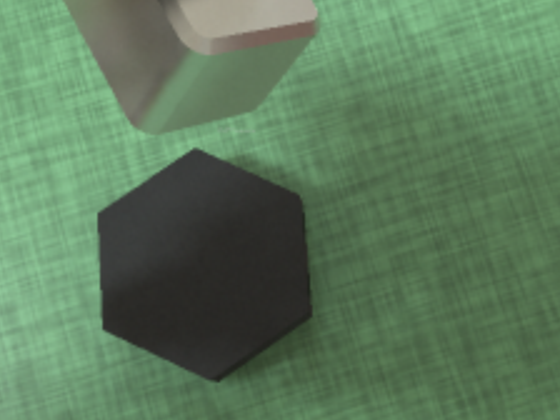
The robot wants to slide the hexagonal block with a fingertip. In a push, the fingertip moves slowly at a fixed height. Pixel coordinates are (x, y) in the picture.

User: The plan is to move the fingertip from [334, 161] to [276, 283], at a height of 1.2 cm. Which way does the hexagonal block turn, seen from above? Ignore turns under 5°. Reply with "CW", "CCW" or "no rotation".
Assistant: CW

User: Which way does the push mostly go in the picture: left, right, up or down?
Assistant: down
